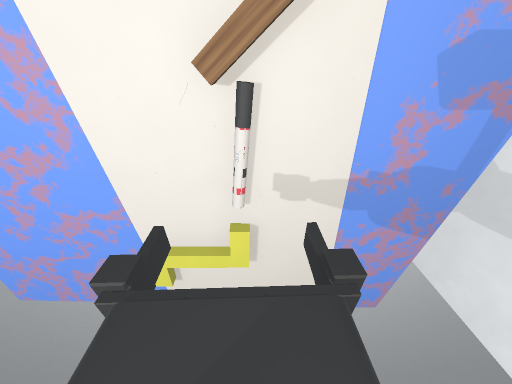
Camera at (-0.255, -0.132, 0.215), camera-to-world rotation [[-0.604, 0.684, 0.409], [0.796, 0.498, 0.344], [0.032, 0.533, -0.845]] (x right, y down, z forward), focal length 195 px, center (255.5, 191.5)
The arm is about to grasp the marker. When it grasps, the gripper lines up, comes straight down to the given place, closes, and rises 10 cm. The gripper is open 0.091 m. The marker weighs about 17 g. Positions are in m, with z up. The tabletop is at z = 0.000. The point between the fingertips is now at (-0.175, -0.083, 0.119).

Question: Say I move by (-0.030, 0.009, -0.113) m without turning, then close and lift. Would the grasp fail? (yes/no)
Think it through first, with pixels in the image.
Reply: Open fingertips: (223, 149) and (305, 148)
Their height above the table: 0.006 m
Way in: clear.
The fingers overlap it by 0.010 m from their tips.
Width at the pads: 0.015 m
Once gripped, the pads press on it head-on.
Weight: about 17 g
Center of mass: (241, 153), 0.005 m horizontally from the middle of where it's gripped
The pads can hold that.
Answer: no

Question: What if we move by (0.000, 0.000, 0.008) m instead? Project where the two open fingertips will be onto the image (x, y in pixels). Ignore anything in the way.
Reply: (163, 245) and (307, 241)
